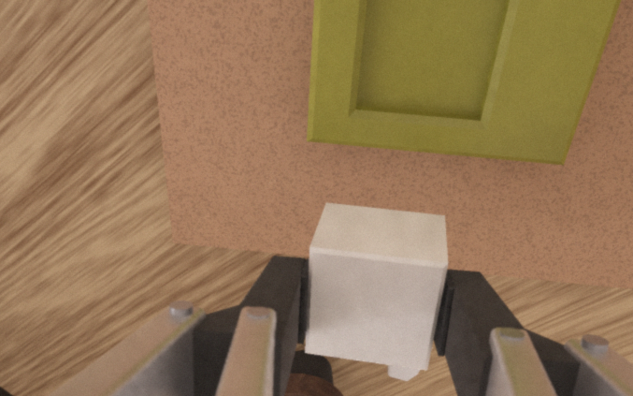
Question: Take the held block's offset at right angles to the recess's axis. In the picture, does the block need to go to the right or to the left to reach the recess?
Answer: It needs to go to the right.
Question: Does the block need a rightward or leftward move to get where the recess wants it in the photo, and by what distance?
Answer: Rightward, 19.8 mm
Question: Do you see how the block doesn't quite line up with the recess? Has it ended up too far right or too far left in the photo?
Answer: It's ended up too far left.
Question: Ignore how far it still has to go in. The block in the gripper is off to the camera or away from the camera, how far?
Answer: Away from the camera, 51.2 mm.
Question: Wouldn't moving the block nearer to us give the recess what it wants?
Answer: Yes
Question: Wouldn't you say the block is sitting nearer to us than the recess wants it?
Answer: No
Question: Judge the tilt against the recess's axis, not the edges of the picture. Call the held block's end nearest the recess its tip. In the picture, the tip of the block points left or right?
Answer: right
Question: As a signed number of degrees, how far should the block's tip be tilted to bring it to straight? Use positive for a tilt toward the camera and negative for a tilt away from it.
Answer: +5.0°
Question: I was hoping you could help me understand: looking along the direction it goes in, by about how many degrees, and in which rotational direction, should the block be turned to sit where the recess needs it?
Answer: 1.6° clockwise
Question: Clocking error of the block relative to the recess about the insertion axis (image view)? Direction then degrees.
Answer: CCW 1.6 deg
